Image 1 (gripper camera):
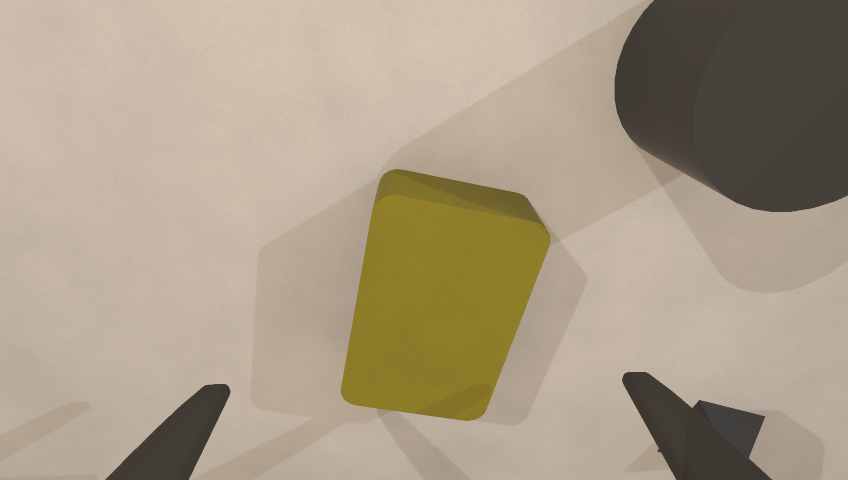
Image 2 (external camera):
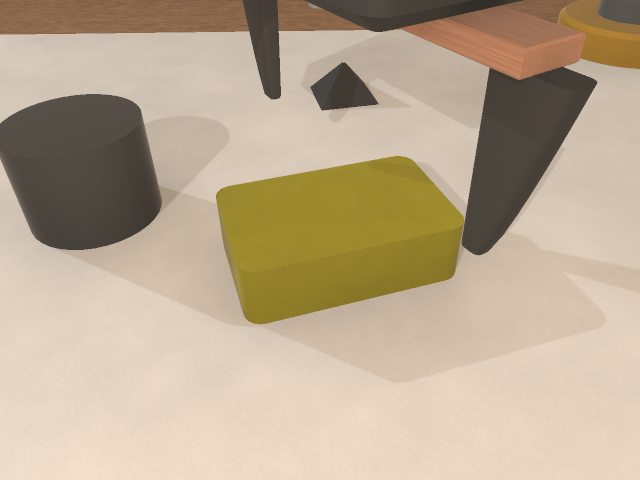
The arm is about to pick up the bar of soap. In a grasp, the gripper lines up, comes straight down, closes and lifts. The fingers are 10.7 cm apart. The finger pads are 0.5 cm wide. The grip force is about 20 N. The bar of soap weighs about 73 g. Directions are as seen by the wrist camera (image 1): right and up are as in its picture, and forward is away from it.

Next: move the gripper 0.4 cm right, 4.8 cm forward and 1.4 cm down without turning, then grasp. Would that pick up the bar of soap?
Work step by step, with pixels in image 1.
Open fingertips: (296, 383) and (575, 375)
Their height above the table: 0.7 cm
Way in: clear.
The fingers overlap it by 1.6 cm from their tips.
They meet a corner or a slope.
That's too steep for friction to hold.
Answer: No
